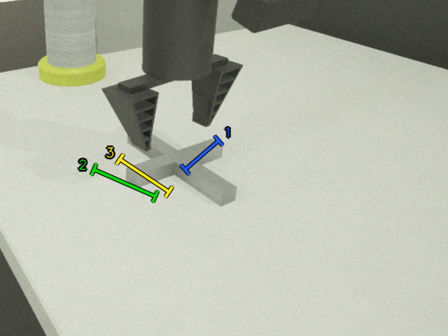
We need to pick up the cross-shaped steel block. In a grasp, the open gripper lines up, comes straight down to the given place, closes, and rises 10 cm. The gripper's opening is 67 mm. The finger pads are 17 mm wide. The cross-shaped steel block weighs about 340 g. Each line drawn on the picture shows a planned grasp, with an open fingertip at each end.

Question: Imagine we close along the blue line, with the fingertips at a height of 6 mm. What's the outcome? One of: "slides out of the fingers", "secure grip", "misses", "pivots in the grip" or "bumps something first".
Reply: bumps something first
